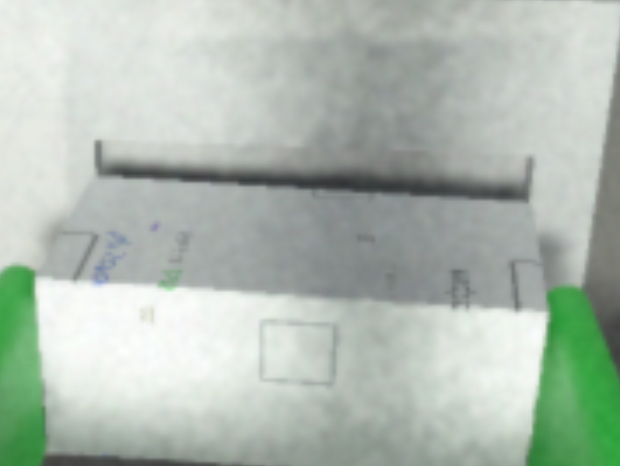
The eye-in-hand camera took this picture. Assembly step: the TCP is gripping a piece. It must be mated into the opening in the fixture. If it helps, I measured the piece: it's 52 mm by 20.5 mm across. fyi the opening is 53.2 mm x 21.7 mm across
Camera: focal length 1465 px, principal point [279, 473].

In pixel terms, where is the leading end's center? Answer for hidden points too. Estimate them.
[306, 268]
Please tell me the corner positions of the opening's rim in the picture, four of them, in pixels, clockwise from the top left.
[94, 139], [535, 155], [514, 318], [100, 303]
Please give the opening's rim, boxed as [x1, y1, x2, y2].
[94, 139, 535, 318]
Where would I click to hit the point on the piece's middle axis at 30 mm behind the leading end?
[285, 384]
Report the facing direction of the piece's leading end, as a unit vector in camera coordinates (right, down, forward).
[0.09, -0.52, 0.85]
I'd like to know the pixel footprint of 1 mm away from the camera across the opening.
7.5
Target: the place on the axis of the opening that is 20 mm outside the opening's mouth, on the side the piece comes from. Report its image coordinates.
[310, 299]
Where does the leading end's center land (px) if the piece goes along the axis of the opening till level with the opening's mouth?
[307, 248]
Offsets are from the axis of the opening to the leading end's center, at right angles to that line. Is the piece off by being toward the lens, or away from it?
Away from the lens, 2 mm.
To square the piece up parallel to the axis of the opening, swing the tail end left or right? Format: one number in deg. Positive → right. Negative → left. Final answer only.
4
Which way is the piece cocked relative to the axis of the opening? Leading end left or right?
Right
